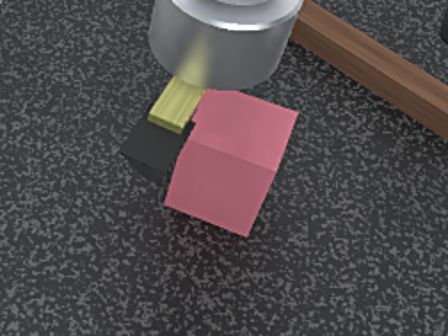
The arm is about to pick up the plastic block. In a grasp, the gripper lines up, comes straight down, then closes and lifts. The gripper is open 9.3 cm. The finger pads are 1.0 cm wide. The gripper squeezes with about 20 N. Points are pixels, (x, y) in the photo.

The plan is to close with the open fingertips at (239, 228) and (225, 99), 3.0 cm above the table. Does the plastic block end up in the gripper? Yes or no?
Yes
